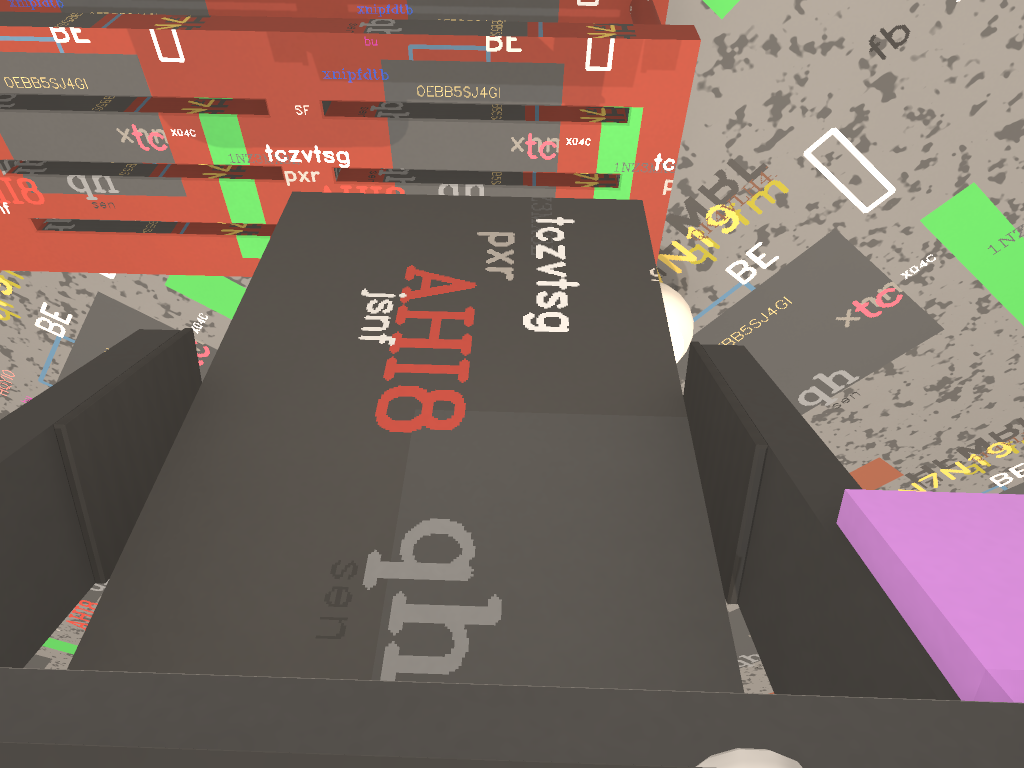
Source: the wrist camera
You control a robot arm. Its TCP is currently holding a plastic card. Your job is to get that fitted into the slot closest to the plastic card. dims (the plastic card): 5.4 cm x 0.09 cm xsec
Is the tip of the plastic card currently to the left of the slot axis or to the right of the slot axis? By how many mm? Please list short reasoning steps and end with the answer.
Tip at [466, 197], slot at [475, 112]
Gap along the axis ≈ 28.5 mm
Pushed straight in, it lands at [477, 116]
Its miss has a component of 2.7 px to the right
Scale that way ≈ 5.49 px/mm
Offset = 2.7 / 5.49 = 0.5 mm
Answer: Right, 0.5 mm

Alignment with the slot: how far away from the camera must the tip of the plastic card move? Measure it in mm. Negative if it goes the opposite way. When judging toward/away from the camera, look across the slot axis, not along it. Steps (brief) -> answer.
Tip at [466, 197], slot at [475, 112]
Gap along the axis ≈ 28.5 mm
Pushed straight in, it lands at [477, 116]
Its miss has a component of 3.0 px further from the camera
Scale that way ≈ 5.3 px/mm
Offset = 3.0 / 5.3 = 0.6 mm
Answer: -0.6

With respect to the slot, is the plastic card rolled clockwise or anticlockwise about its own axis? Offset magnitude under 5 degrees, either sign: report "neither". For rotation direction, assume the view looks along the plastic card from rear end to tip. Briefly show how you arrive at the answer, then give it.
Across its tip, its midline runs from [302, 193] to [632, 201]
Matched to the slot, that would run from [302, 193] to [632, 201]
So it's rolled about 0°
Answer: neither

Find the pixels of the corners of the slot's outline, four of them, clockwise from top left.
[321, 101], [629, 108], [627, 123], [324, 117]

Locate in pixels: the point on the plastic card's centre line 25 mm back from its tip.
[453, 298]

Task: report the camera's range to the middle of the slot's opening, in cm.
13.7 cm

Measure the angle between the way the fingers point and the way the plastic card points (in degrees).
22 degrees

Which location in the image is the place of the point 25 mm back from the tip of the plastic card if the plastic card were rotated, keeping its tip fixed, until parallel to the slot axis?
[453, 298]
